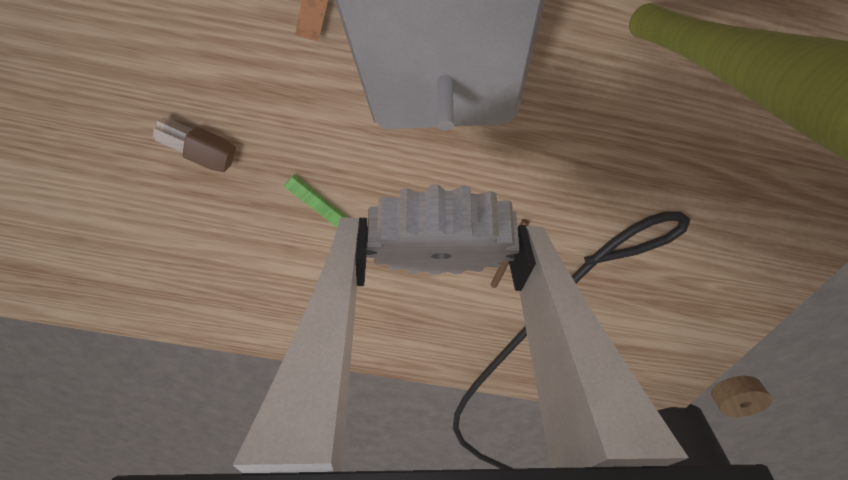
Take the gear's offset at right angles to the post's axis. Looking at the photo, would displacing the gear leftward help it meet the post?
No
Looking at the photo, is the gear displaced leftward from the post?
Yes
